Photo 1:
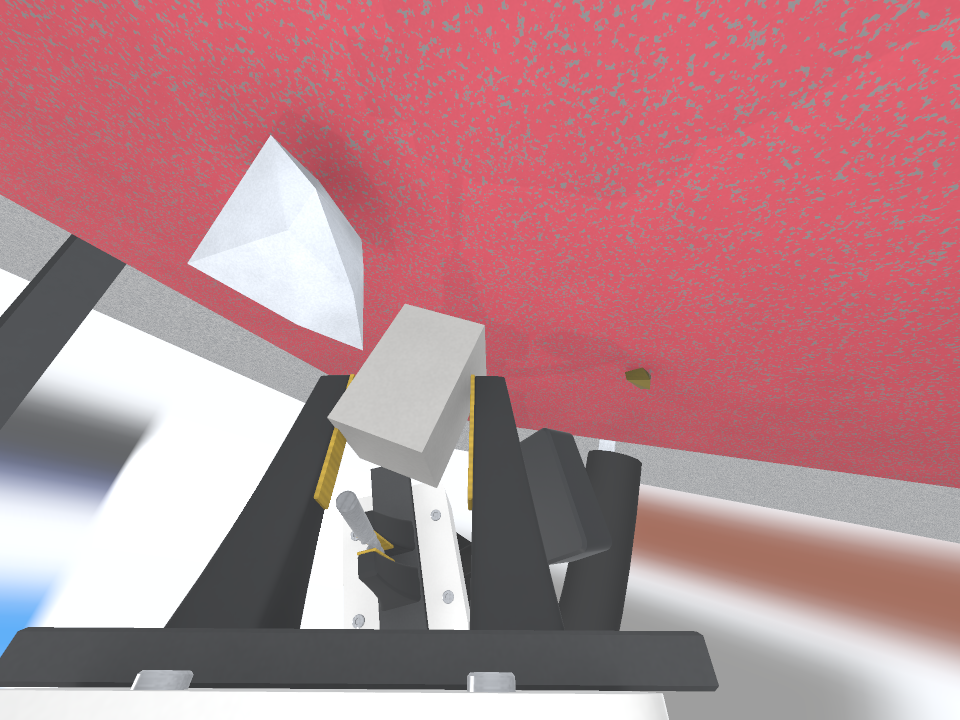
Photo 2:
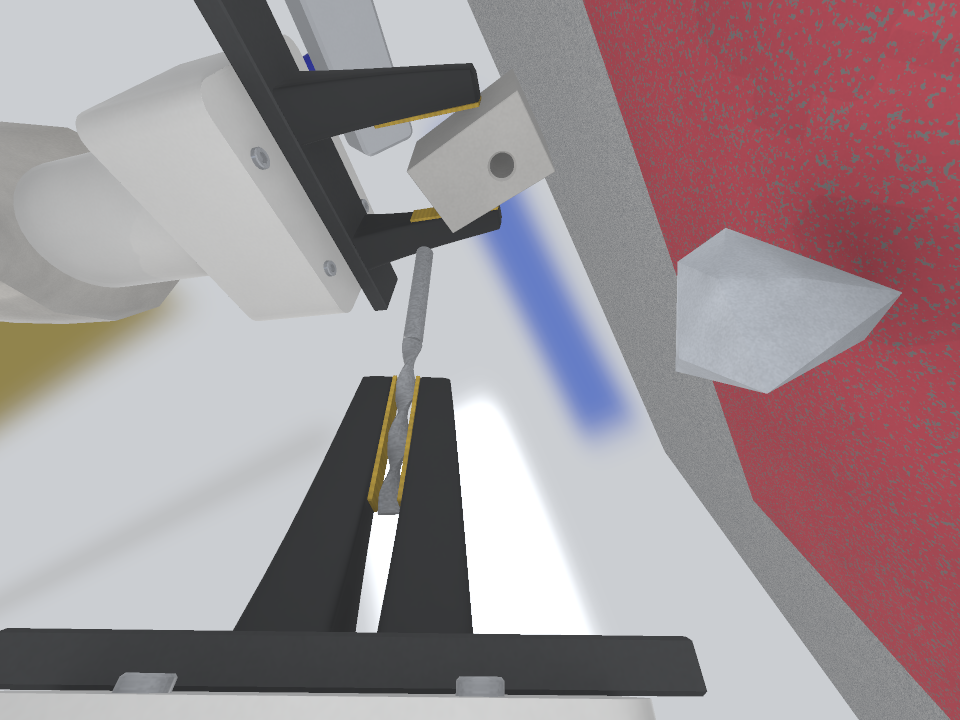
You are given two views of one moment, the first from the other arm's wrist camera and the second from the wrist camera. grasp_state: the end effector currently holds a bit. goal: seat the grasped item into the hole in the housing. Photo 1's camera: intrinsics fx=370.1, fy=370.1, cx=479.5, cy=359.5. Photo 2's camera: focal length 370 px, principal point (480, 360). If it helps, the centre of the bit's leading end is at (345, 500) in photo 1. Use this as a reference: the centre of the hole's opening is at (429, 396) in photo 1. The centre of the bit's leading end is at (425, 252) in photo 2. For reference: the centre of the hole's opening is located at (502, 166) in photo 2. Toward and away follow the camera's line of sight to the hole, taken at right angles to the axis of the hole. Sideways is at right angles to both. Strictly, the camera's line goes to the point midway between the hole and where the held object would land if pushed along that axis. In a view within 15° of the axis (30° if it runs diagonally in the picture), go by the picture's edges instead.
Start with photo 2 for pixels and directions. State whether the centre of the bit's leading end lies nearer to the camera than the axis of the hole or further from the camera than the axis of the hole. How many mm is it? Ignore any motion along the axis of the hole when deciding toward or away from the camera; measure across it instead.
25.7 mm further
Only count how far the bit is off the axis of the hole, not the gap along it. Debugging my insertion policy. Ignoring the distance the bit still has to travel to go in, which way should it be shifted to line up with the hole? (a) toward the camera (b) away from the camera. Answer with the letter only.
a
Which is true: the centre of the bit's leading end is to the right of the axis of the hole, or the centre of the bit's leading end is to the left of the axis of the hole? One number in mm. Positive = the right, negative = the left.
-19.1
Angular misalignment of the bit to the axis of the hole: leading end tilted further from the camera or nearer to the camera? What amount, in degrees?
8 degrees nearer
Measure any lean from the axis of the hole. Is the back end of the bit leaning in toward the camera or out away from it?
away
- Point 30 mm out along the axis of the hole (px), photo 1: (442, 441)
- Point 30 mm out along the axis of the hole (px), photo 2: (506, 226)
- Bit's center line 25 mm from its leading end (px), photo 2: (416, 316)
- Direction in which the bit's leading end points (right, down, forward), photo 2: [0.01, -0.84, 0.55]
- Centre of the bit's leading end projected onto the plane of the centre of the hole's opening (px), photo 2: (426, 246)
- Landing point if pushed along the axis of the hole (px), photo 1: (341, 496)
